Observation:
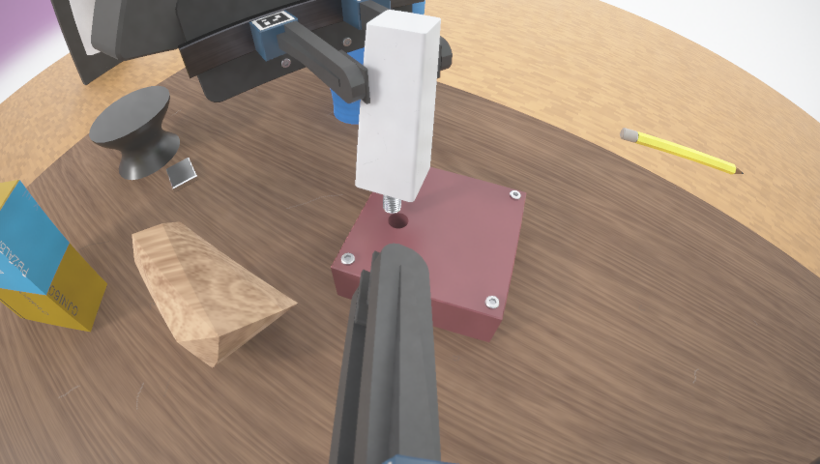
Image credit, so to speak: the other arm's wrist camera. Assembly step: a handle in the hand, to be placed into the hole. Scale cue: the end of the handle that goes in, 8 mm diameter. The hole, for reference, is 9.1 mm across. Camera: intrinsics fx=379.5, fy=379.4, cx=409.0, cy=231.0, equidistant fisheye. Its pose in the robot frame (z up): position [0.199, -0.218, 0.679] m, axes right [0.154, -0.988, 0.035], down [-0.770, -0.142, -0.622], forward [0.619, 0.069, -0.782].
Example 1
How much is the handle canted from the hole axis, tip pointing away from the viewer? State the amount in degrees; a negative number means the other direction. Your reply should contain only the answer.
-2
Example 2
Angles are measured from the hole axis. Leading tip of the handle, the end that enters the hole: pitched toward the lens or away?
Toward the lens
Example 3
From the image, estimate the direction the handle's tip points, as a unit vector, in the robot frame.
[-0.04, 0.04, -1.00]
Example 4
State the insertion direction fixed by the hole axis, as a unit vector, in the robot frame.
[0.00, 0.00, -1.00]
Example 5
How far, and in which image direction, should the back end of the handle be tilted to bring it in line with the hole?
3° to the left
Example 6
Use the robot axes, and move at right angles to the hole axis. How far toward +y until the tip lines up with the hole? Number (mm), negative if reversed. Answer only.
-3.3
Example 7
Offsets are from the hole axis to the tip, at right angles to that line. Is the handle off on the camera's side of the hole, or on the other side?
the other side
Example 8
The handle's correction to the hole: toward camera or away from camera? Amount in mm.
Toward camera, 3.1 mm.
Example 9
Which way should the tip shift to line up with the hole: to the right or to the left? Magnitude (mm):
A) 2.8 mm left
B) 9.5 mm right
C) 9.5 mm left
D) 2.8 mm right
D
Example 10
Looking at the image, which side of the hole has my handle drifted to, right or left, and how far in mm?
Left, 2.8 mm
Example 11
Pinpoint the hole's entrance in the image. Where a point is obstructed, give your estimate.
(398, 220)
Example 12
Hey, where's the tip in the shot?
(391, 207)
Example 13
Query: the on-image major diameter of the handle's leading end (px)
18 px
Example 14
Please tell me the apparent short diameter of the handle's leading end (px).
13 px
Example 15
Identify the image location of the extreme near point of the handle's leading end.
(391, 213)
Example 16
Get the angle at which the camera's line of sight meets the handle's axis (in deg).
44 degrees
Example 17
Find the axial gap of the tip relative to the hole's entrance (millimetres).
5.2 mm
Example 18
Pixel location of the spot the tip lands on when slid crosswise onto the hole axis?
(398, 212)
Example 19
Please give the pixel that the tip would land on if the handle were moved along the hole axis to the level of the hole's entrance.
(391, 215)
